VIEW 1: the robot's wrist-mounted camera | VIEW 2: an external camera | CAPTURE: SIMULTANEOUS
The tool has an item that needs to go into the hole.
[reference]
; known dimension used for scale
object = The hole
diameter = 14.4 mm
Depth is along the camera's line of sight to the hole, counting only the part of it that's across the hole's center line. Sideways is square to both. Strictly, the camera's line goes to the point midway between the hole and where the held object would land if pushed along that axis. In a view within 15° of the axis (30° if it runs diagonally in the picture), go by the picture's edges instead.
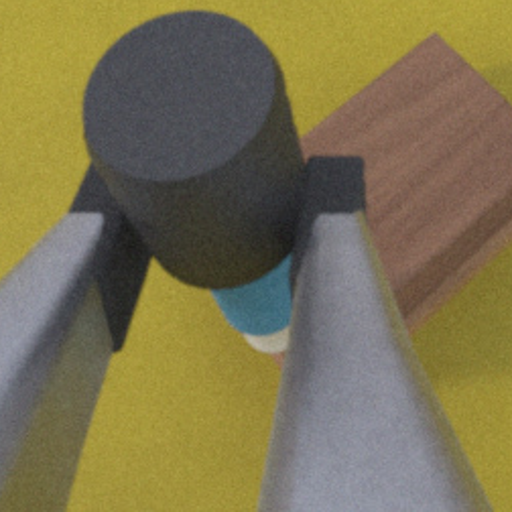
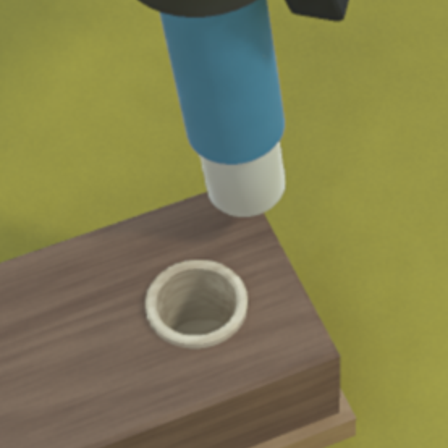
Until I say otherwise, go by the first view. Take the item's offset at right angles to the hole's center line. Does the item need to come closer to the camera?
No.
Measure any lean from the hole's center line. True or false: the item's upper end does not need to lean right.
true
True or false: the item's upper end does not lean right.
false
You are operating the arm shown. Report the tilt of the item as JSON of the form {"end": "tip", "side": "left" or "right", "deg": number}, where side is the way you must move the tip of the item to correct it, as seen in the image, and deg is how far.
{"end": "tip", "side": "right", "deg": 4.0}
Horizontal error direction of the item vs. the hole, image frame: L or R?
L
